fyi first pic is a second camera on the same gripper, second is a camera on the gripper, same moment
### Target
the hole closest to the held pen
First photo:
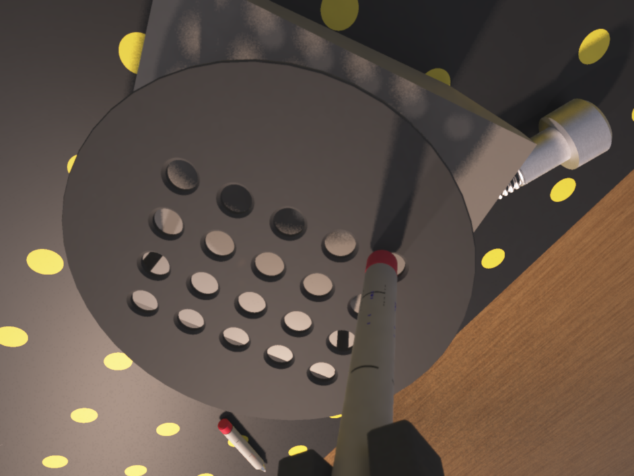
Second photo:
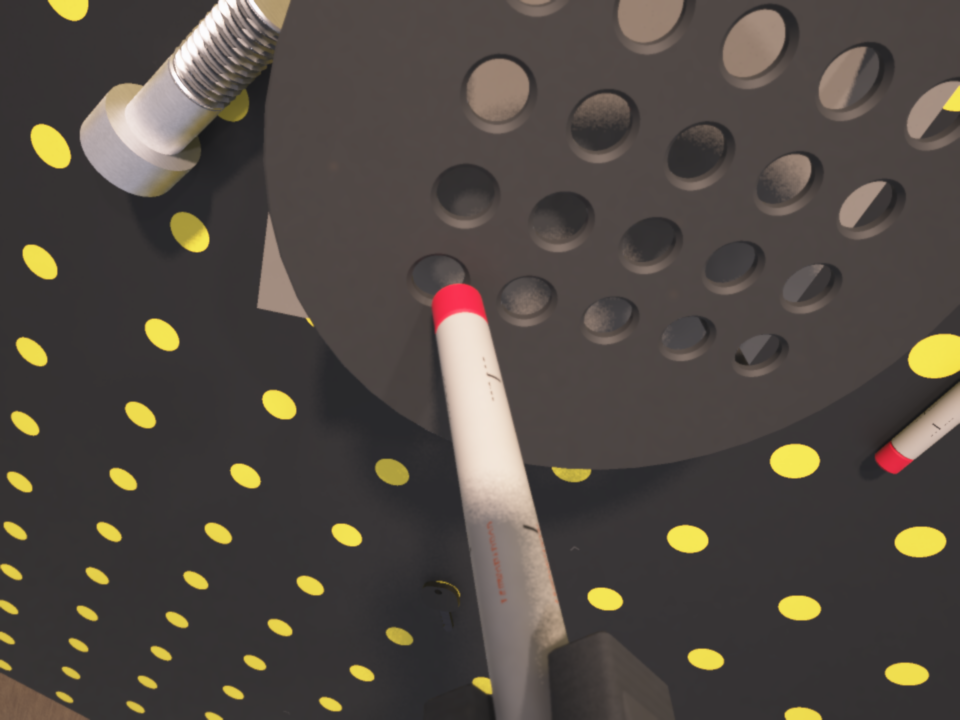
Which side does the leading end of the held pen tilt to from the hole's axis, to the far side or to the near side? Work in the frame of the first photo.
Far side
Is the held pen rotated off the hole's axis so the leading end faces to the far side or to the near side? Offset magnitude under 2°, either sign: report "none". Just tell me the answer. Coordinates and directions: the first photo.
Far side
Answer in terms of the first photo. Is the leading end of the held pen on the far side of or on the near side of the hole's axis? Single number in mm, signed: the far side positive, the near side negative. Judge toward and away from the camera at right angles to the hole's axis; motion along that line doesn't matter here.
-4
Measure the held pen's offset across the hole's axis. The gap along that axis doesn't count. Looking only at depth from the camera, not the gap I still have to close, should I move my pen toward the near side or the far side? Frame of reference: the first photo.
Toward the far side.
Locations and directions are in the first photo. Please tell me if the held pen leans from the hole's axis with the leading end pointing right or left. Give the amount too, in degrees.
5° right
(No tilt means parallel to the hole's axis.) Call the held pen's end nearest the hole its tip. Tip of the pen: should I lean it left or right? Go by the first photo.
Left.
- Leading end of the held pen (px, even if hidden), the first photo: [382, 261]
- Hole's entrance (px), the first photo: [389, 268]
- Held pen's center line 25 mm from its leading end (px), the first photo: [377, 312]
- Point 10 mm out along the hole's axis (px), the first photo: [392, 287]
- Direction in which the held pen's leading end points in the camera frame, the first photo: [0.18, -0.42, 0.89]
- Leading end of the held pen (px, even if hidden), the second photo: [456, 301]
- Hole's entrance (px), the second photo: [438, 281]
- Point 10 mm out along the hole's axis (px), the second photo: [438, 315]
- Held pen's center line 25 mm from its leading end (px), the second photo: [477, 405]
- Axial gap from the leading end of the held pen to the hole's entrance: 2 mm
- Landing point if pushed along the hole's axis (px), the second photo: [455, 294]
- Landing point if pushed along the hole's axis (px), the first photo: [381, 258]
